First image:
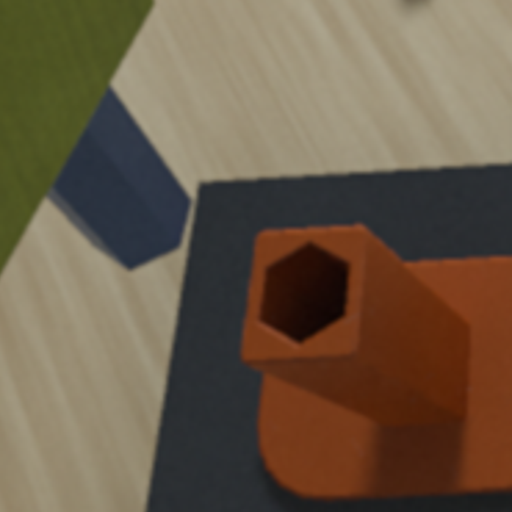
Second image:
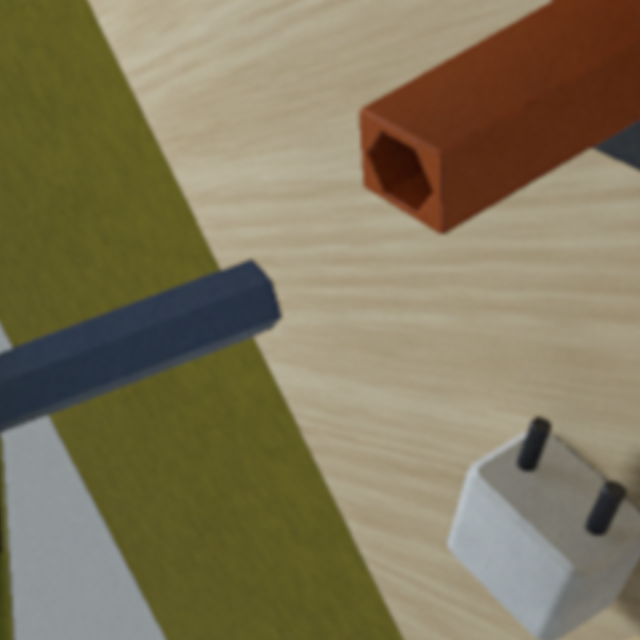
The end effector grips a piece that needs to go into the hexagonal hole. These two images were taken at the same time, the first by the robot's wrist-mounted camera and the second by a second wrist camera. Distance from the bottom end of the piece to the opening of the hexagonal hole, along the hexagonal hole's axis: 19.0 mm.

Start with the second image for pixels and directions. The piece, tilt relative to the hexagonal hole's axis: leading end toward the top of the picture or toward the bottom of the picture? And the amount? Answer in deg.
Down, 9 degrees

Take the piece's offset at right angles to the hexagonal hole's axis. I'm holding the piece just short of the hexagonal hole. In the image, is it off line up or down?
down

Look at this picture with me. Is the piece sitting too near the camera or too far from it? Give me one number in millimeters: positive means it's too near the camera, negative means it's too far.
-9.5 mm

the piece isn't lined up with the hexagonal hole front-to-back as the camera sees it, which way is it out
back, away from the camera

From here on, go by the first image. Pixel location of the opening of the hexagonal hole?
(304, 292)

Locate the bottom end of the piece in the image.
(143, 223)

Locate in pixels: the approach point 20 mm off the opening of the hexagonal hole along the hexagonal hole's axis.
(235, 247)

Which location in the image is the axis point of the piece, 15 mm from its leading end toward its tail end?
(89, 157)

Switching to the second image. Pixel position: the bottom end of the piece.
(262, 294)

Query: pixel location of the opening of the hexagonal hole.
(399, 172)

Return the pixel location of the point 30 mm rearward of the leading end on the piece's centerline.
(44, 376)

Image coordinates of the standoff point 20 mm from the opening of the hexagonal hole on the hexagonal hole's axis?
(263, 250)

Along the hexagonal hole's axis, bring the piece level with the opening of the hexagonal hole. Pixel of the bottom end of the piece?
(383, 223)

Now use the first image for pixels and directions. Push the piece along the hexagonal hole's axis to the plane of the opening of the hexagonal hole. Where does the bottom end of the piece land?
(219, 268)
